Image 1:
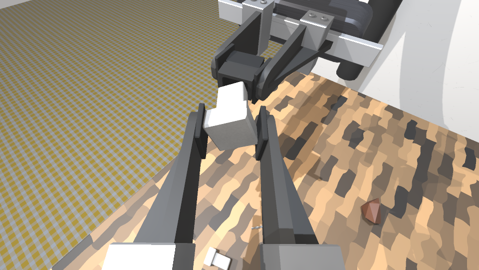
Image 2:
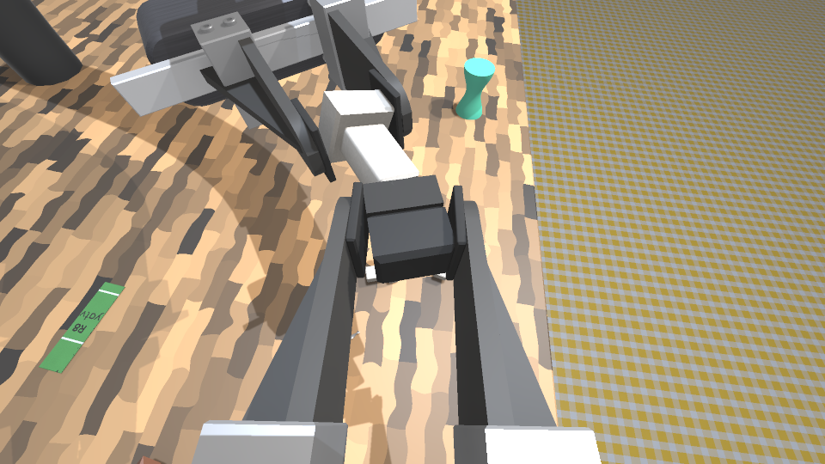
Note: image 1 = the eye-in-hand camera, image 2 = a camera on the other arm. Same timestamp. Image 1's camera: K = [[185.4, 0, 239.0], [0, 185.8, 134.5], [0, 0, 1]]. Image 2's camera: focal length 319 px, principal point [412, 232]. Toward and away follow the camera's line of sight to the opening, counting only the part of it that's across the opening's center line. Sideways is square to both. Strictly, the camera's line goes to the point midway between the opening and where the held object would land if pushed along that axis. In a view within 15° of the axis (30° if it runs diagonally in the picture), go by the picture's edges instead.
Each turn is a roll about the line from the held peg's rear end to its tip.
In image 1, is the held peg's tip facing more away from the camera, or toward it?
Away

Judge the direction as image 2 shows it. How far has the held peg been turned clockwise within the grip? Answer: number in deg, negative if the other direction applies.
21

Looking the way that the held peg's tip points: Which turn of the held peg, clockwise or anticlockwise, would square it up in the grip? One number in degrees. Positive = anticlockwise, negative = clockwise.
-21
